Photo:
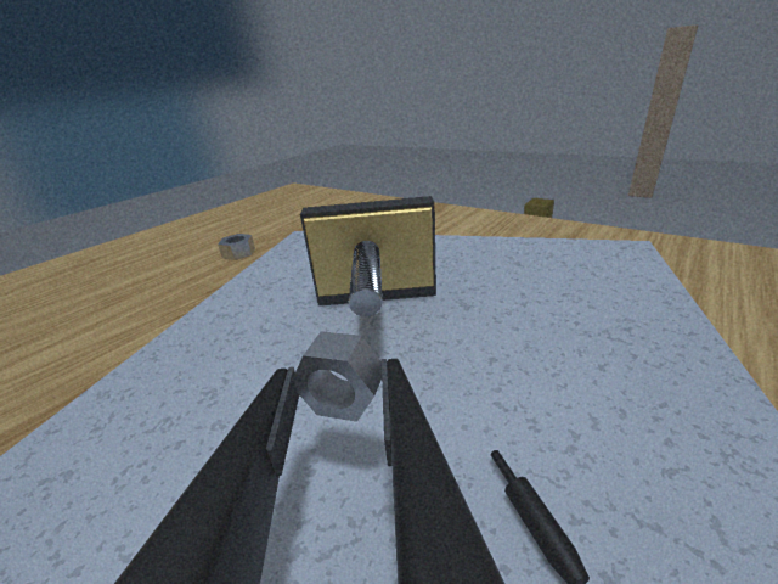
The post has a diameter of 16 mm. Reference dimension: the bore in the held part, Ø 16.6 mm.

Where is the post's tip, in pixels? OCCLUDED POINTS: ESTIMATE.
[365, 303]
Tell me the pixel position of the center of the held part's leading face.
[346, 363]
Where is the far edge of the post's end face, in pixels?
[364, 316]
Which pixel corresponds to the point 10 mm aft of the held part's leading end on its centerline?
[335, 382]
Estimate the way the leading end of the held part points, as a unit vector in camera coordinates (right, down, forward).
[0.27, -0.48, 0.83]
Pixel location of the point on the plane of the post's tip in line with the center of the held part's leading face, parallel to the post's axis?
[351, 296]
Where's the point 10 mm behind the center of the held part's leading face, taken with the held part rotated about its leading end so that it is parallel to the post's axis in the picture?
[344, 382]
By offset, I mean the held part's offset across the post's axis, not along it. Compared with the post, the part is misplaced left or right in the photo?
Left
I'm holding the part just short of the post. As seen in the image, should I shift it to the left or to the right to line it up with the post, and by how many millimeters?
To the right, 6 mm
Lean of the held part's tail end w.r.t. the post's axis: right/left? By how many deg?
18° left
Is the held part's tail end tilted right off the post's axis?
no
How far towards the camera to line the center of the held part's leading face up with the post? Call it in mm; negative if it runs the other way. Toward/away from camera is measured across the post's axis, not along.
-3
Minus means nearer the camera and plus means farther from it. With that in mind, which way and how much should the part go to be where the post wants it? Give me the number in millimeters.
+3 mm
